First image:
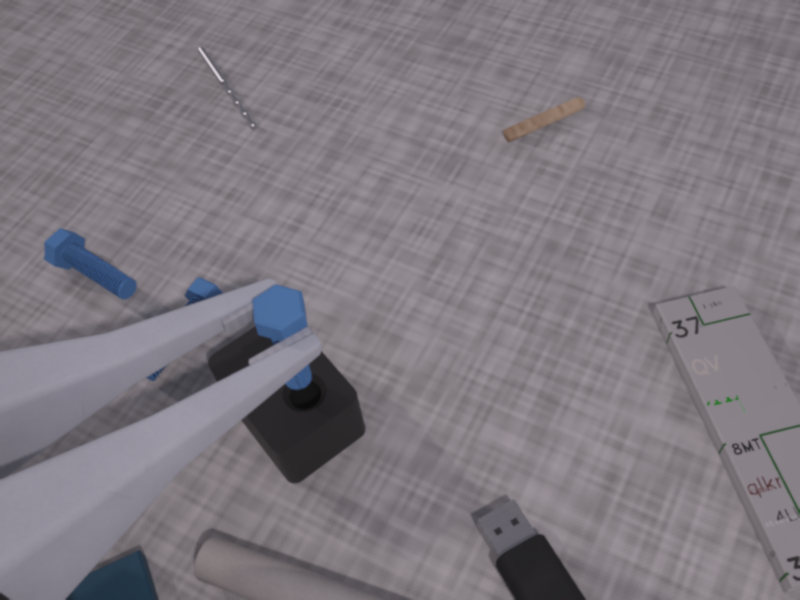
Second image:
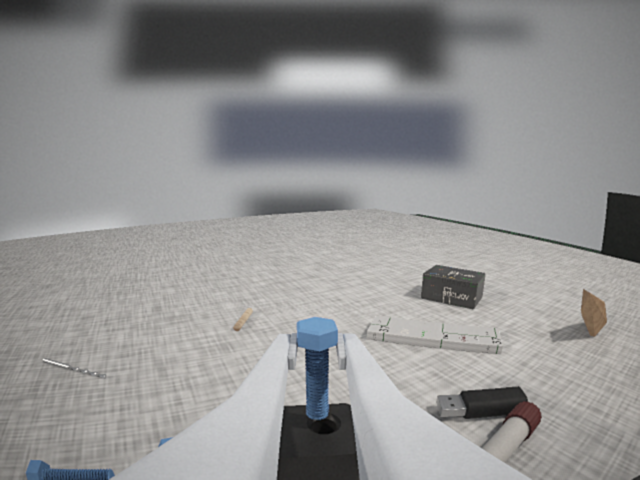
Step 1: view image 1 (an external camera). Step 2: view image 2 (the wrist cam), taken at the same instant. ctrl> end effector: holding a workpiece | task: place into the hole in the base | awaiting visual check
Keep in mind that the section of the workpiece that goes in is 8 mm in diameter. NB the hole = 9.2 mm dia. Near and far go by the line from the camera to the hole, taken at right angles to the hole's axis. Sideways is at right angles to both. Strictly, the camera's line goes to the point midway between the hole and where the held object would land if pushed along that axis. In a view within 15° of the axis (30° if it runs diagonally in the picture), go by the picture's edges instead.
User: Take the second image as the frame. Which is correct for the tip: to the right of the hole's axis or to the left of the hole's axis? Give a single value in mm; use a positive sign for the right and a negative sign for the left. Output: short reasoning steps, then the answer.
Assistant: Tip at (317, 413), hole at (323, 423)
Gap along the axis ≈ 4.6 mm
Pushed straight in, it lands at (317, 422)
Its miss has a component of 6.5 px to the left
Scale that way ≈ 2.76 px/mm
Offset = 6.5 / 2.76 = 2.4 mm
Answer: -2.4

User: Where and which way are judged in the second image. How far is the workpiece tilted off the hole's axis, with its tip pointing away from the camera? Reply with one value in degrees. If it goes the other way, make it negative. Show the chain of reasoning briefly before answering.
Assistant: If it were straight, the workpiece would be seen about 50° from end-on
It's seen about 52° from end-on
Its upper end leans 52 - 50 = 2° further from the camera, so its tip points nearer to the camera
Answer: -2
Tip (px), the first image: (298, 378)
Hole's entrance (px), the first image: (304, 392)
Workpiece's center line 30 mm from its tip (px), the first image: (281, 317)
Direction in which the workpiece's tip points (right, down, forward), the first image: [0.04, 0.58, 0.81]
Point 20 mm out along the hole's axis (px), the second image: (324, 379)
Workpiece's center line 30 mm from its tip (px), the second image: (316, 339)
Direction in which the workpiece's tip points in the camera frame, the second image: [0.00, 0.99, 0.17]
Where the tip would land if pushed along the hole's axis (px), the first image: (300, 385)
